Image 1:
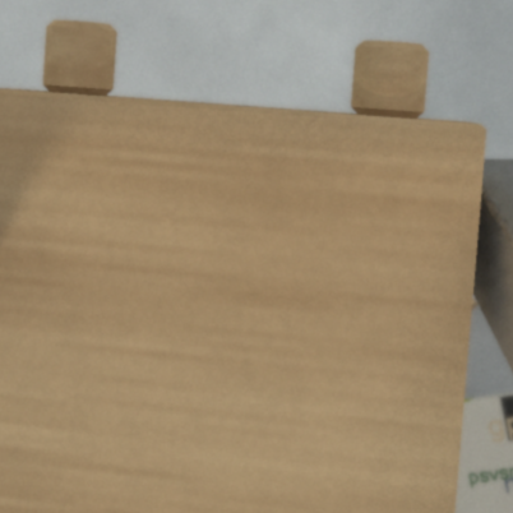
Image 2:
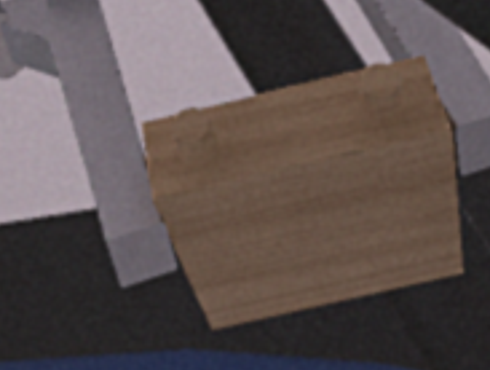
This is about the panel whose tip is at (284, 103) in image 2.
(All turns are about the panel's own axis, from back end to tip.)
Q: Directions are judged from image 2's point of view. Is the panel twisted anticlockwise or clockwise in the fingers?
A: clockwise
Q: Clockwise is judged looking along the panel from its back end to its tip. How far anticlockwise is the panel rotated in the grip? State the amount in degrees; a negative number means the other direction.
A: 7
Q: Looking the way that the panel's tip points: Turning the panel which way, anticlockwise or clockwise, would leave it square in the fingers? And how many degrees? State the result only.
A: clockwise, 7°
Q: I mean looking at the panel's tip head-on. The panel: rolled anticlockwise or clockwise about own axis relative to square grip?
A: clockwise
